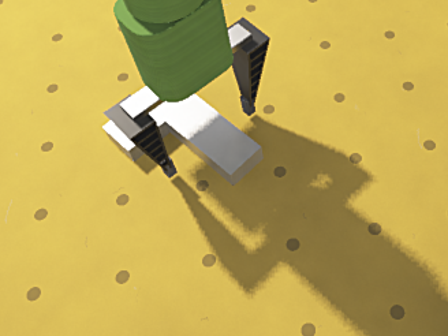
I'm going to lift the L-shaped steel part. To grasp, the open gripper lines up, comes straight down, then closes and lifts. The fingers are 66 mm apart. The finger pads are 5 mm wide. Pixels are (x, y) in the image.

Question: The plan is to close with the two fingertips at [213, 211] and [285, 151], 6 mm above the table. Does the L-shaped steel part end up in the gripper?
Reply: No.
